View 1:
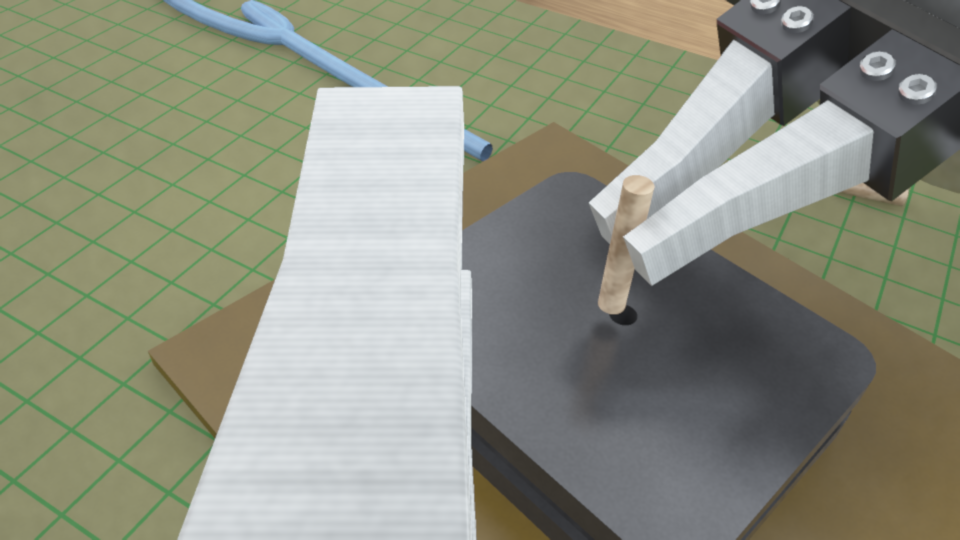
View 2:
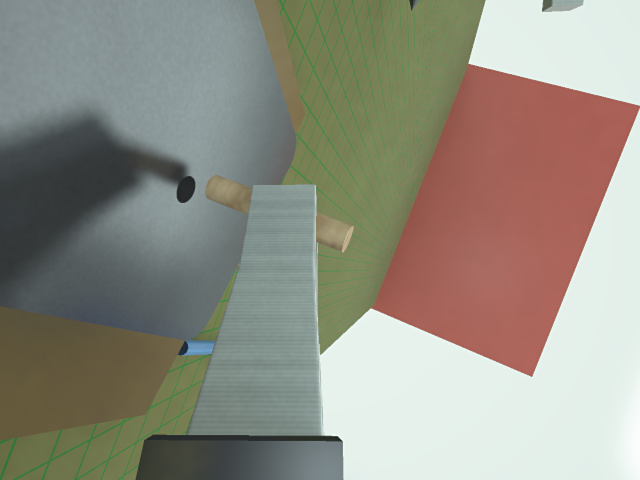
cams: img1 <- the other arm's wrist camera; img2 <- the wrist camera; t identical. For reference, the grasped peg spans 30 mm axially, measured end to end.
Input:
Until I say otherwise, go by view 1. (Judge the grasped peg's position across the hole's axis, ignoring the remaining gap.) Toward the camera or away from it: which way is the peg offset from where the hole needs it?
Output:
Toward

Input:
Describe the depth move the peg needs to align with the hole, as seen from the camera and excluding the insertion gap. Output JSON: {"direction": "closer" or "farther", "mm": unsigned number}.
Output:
{"direction": "farther", "mm": 1.9}

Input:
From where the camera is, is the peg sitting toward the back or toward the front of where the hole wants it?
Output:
front

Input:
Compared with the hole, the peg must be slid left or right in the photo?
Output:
Right

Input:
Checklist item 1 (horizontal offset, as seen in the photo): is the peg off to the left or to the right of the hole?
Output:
Left

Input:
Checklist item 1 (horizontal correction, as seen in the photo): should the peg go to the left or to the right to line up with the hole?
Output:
Right
